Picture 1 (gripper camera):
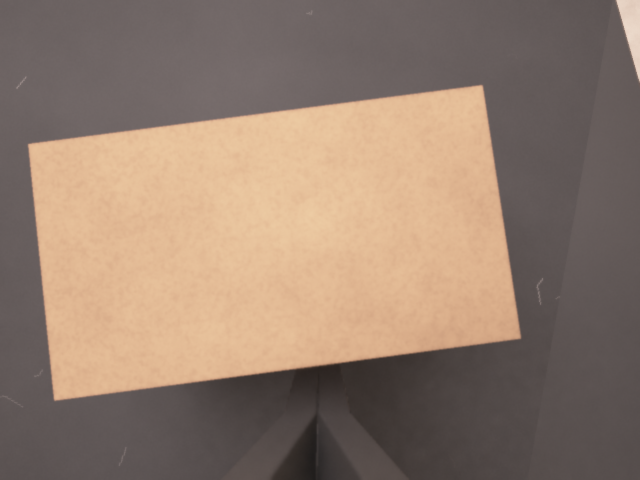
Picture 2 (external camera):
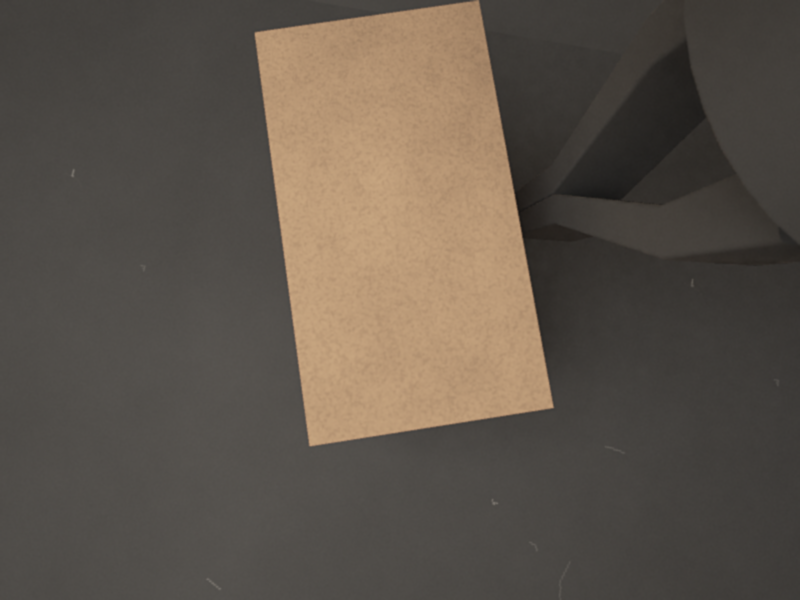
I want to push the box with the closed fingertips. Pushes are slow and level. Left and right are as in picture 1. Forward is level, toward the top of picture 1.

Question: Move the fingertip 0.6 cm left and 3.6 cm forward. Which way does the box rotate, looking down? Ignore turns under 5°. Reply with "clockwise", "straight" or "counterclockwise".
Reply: straight
